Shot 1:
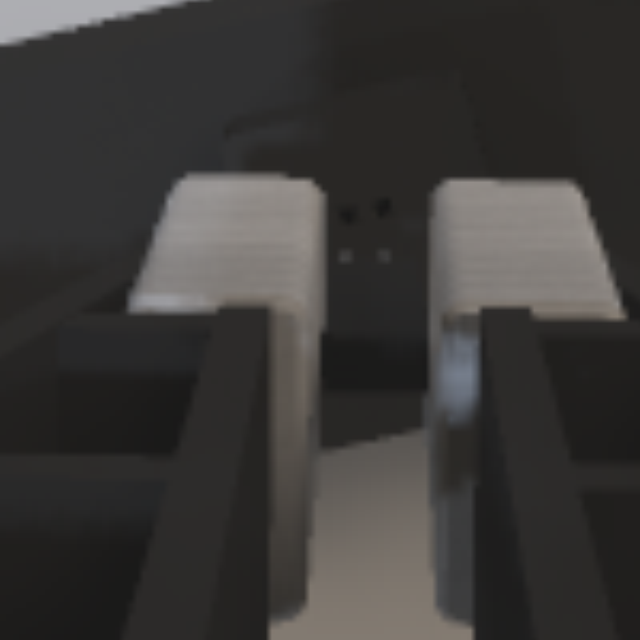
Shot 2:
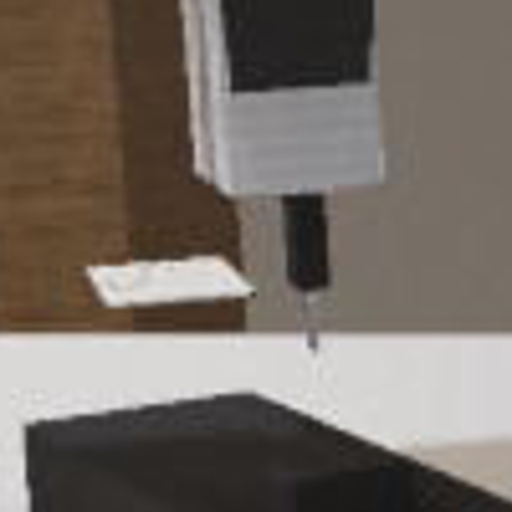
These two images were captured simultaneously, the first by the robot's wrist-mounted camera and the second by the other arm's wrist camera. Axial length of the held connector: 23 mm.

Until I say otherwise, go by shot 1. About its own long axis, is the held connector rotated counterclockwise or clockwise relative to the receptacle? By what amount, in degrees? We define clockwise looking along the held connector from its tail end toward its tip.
Hard to tell from this view: probably between 18 degrees clockwise and 15 degrees counterclockwise. A closer look or another angle would help.
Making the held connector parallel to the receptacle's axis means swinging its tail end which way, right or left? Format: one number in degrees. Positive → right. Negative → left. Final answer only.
-1
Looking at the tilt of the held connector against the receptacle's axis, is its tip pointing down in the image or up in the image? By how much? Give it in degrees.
0 degrees
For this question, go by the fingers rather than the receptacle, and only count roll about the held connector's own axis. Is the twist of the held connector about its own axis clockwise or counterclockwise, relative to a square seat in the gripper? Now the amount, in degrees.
Can't tell exactly from this view: somewhere between 8 degrees clockwise and 26 degrees counterclockwise. A closer look or another angle would help.
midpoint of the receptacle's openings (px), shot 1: (365, 212)
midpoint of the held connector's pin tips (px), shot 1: (365, 257)
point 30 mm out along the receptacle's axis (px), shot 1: (368, 340)
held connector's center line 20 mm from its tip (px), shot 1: (374, 350)
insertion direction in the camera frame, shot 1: [0.02, -0.20, 0.98]
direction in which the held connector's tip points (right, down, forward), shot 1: [0.00, -0.20, 0.98]
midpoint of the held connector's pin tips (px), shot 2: (313, 349)
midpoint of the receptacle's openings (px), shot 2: (317, 454)
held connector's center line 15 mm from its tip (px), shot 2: (304, 211)
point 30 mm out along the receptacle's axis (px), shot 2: (302, 180)
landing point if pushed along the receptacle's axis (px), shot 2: (318, 454)
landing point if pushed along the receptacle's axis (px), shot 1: (364, 213)
